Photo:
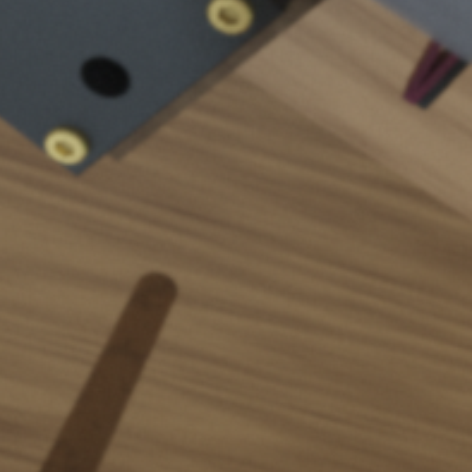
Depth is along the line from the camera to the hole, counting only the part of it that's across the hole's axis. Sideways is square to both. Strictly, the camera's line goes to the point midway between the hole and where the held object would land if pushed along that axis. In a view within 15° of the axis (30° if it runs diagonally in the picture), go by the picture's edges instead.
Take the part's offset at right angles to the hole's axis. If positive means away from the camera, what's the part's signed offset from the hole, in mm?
+7 mm

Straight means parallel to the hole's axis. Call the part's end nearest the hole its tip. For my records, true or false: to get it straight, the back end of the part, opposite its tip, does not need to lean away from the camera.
False

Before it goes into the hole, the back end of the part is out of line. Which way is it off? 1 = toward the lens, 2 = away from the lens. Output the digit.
1

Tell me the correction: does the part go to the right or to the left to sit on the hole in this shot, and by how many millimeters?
To the left, 23 millimeters

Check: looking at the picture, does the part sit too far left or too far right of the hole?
Too far right

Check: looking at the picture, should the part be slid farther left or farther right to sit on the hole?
Farther left
